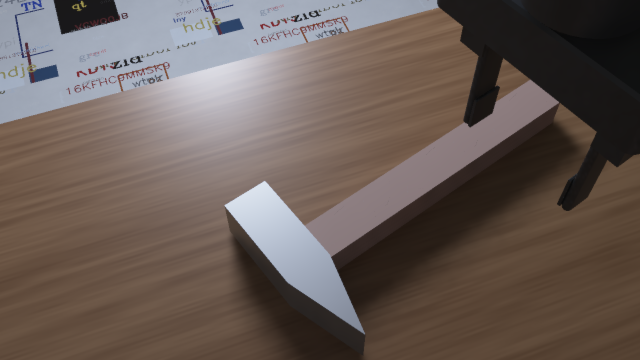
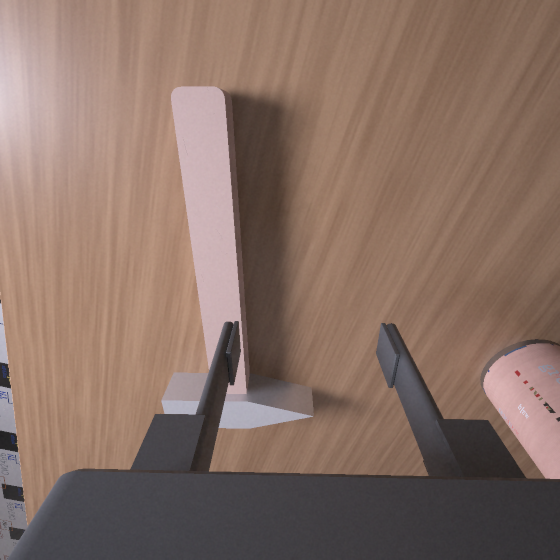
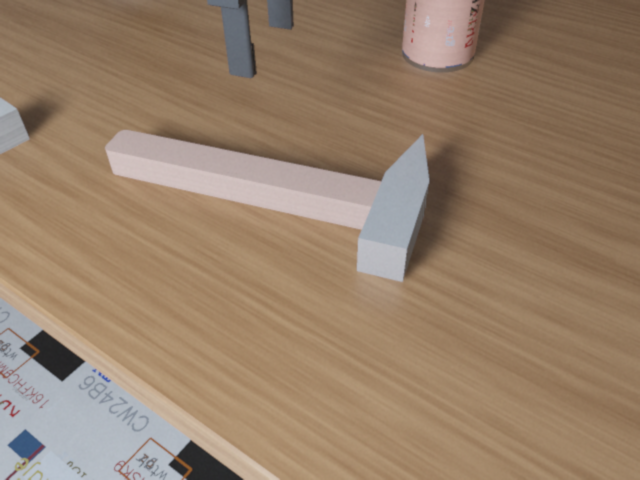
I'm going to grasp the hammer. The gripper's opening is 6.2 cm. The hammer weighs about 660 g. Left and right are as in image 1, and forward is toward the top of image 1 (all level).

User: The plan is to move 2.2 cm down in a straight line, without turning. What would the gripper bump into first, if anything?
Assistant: Nothing
